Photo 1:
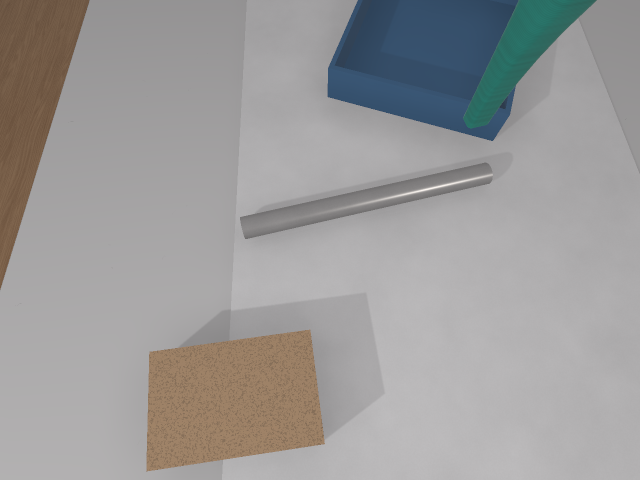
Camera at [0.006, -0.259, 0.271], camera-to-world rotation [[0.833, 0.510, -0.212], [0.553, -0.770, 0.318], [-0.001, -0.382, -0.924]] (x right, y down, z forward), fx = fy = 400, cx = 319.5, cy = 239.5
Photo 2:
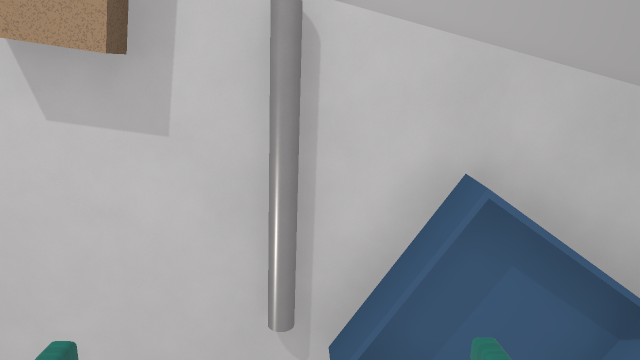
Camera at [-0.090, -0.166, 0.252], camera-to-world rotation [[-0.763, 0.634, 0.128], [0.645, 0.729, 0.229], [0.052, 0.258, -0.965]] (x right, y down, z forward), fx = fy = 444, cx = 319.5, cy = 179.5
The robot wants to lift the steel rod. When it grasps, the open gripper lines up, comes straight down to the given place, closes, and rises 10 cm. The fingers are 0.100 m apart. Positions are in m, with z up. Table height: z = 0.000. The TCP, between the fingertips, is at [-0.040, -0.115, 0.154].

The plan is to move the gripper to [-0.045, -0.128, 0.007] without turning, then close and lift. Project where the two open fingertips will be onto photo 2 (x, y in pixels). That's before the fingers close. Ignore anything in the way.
[190, 165] and [368, 167]

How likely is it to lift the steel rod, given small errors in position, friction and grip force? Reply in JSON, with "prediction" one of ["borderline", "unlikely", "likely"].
{"prediction": "likely"}

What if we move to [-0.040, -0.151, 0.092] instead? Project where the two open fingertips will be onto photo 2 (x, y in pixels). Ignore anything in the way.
[81, 181] and [354, 184]

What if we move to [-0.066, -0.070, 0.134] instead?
[280, 354] and [593, 350]

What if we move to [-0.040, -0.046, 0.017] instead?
[280, 279] and [449, 279]
